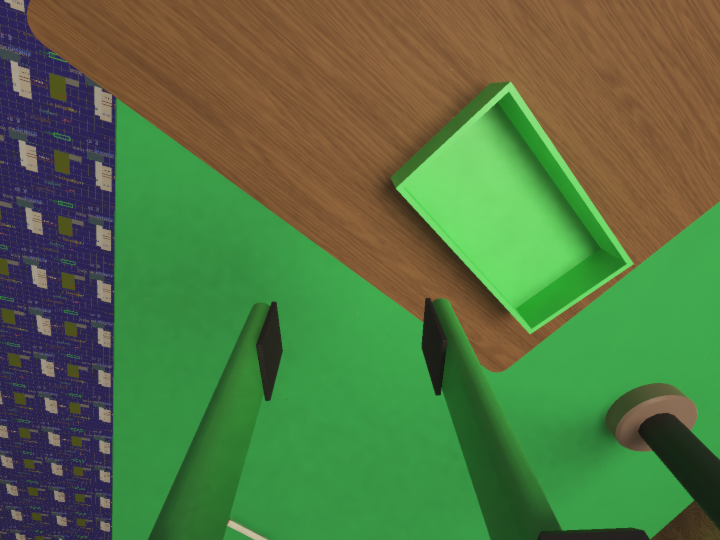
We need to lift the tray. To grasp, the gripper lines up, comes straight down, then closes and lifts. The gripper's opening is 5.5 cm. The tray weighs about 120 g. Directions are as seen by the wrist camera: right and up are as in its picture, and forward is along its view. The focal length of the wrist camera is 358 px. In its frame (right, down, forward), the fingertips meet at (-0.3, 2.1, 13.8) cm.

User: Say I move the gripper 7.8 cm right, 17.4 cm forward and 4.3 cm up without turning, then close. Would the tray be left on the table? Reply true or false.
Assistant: false

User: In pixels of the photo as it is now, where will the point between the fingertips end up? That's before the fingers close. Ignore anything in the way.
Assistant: (445, 245)

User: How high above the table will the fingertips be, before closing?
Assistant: 0.8 cm
